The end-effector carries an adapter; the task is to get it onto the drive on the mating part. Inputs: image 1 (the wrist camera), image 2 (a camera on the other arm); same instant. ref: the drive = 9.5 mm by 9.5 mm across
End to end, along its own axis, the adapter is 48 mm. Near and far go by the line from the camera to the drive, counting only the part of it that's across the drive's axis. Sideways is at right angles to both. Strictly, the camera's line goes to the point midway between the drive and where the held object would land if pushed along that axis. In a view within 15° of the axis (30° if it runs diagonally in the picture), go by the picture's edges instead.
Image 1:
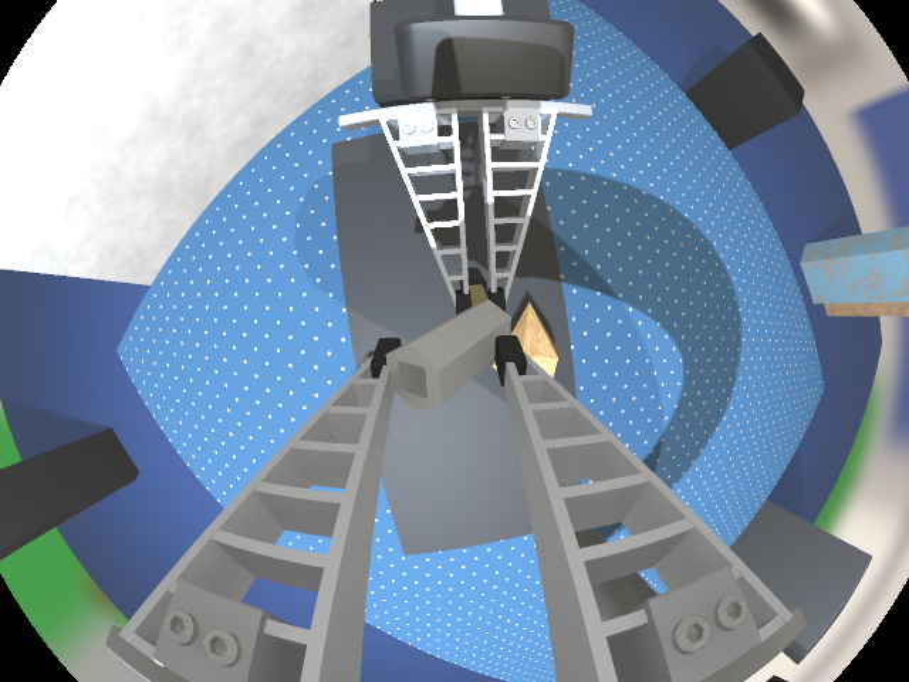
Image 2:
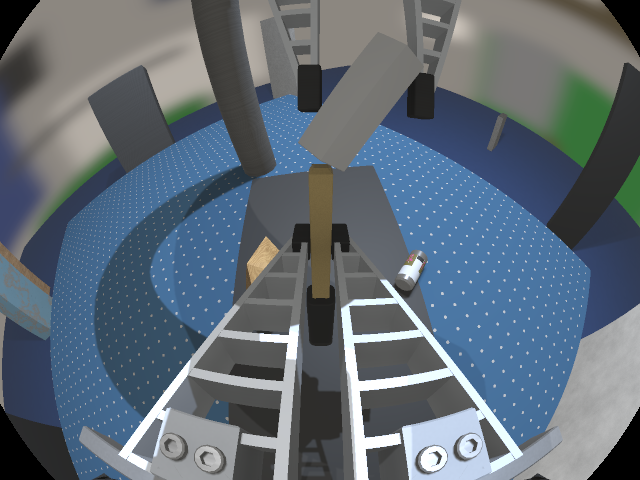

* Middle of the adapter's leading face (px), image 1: [488, 325]
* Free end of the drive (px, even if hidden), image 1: [488, 330]
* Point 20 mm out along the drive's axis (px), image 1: [494, 349]
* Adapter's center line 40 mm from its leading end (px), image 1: [429, 367]
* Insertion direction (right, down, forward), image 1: [-0.02, -0.33, 0.94]
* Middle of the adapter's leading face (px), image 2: [321, 154]
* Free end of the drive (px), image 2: [320, 166]
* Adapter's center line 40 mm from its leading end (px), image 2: [385, 67]
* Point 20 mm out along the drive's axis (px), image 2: [320, 115]
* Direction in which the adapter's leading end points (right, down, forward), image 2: [-0.55, 0.70, 0.46]
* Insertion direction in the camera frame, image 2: [0.00, 0.83, 0.55]
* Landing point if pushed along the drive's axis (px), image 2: [321, 169]
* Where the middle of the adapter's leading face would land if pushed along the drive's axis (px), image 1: [487, 321]
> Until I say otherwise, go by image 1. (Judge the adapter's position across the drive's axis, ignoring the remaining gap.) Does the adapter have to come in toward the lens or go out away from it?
out
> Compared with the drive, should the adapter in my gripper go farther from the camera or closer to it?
It should go farther from the camera.
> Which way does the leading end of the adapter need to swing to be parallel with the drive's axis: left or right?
Left
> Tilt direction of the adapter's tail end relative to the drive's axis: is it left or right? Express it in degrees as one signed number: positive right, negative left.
-32
